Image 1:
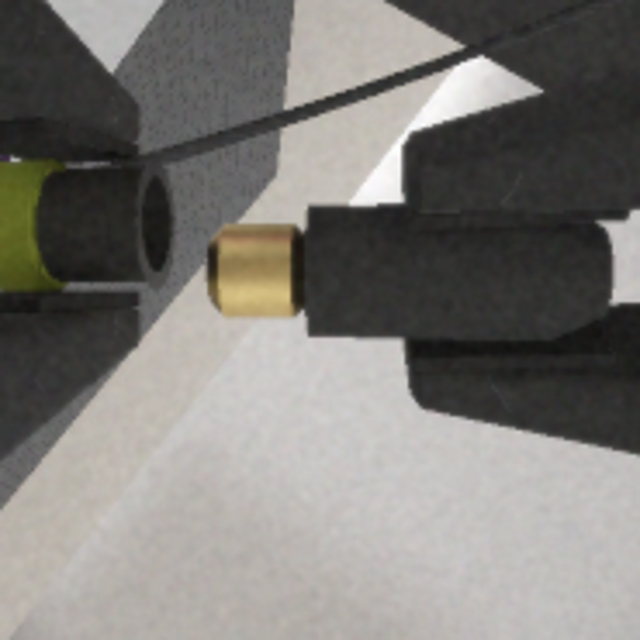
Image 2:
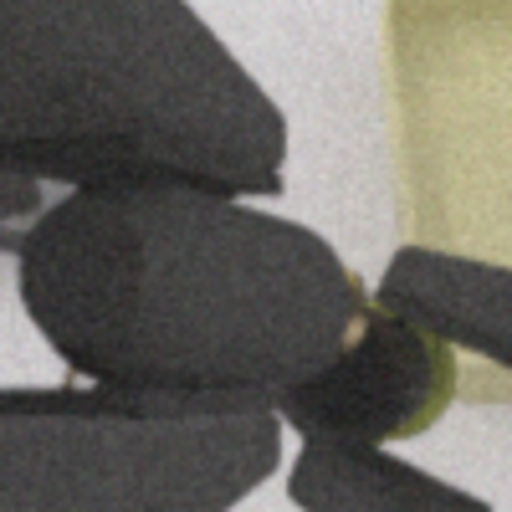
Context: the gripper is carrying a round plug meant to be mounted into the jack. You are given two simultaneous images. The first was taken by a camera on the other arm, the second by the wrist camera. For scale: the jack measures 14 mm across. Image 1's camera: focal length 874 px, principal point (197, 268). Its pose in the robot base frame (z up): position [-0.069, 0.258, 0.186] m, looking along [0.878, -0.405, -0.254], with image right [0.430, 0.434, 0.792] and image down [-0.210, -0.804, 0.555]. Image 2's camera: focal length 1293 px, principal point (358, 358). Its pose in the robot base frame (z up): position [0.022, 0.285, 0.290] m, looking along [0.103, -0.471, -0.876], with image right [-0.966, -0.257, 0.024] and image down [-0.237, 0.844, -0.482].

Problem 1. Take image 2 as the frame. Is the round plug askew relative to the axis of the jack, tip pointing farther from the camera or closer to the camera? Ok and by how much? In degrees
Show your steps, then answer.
If it were straight, the round plug would be seen about 19° from end-on
It's seen about 22° from end-on
Its tail end leans 22 - 19 = 3° farther from the camera, so its tip points closer to the camera
Answer: 3 degrees closer

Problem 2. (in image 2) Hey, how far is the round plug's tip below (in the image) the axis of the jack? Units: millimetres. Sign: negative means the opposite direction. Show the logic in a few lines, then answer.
Tip at (319, 312), jack at (339, 374)
Gap along the axis ≈ 7.4 mm
Pushed straight in, it lands at (338, 314)
Its miss has a component of 59.4 px up in the image
Scale that way ≈ 7.9 px/mm
Offset = 59.4 / 7.9 = 7.5 mm
Answer: -7.5

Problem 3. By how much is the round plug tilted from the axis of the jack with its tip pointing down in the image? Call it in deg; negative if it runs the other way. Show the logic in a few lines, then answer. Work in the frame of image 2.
Tip at (319, 312)
50 mm back along its center line: (98, 274)
If it were straight, that would be at (124, 289)
The difference has a component of 14.7 px up in the image
At about 11.82 px/mm, that's 14.7 / 11.82 = 1.2 mm
Its tail end leans asin(1.2 / 50) = 1° that way, so its tip points down in the image
Answer: +1
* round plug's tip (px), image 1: (212, 270)
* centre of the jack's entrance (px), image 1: (156, 224)
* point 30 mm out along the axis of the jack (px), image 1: (368, 221)
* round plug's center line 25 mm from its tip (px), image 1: (388, 271)
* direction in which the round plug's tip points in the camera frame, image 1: [-0.98, 0.00, 0.20]
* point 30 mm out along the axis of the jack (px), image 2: (249, 376)
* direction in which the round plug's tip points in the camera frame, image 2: [0.35, 0.03, 0.94]
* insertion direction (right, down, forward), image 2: [0.30, 0.00, 0.95]
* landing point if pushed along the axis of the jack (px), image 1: (163, 270)
